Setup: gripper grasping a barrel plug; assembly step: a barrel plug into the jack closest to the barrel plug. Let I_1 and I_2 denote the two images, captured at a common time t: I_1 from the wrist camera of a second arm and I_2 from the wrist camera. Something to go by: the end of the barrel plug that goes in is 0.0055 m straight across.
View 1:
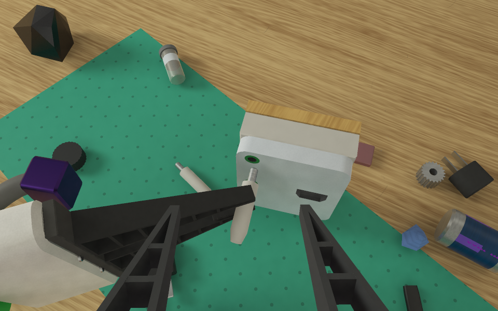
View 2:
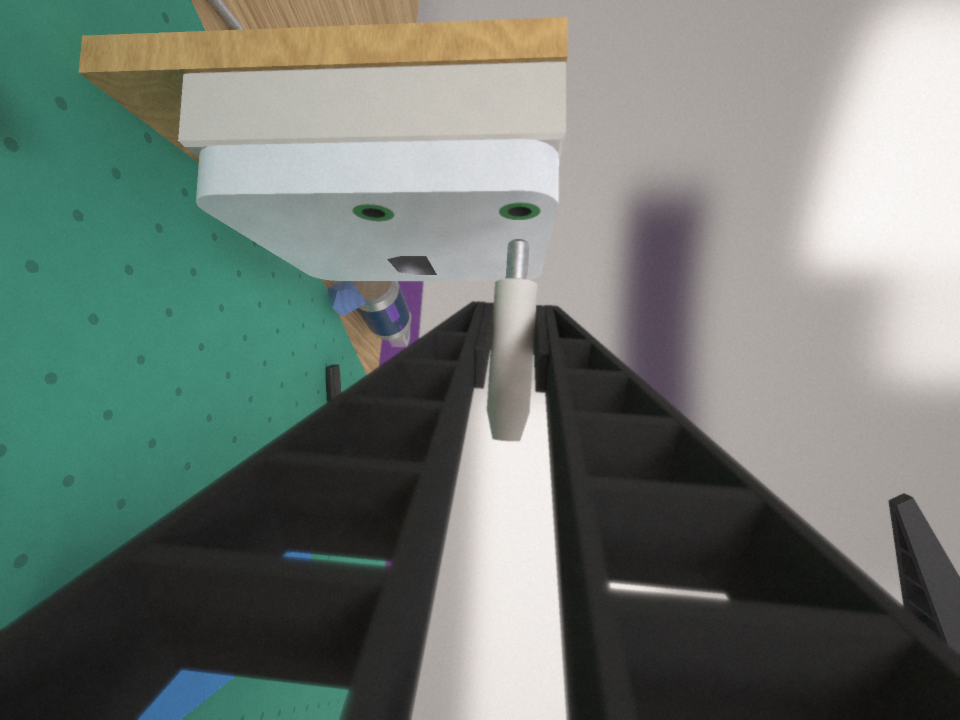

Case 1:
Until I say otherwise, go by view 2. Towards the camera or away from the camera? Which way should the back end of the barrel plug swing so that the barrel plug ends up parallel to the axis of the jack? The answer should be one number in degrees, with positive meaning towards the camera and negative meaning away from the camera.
0

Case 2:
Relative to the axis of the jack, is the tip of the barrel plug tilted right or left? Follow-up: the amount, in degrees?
right, 3°

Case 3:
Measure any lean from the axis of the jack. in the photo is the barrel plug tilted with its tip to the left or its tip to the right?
right

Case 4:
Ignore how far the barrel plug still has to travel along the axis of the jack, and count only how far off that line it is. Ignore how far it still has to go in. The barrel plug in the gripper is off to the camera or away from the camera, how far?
Away from the camera, 3.1 mm.
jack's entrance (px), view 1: [252, 159]
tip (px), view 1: [254, 168]
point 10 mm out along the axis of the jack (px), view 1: [248, 172]
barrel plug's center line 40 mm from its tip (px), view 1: [239, 226]
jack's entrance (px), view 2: [519, 211]
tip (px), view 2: [518, 241]
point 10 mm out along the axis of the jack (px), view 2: [519, 250]
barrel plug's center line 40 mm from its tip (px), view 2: [508, 399]
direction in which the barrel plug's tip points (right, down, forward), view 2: [0.07, -0.99, 0.08]
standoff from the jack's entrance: 6.5 mm
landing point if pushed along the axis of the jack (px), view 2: [519, 216]
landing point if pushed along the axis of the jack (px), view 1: [256, 160]

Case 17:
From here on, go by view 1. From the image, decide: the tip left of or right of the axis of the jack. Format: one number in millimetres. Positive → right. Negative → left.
+3.1

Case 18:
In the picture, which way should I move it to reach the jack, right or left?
left
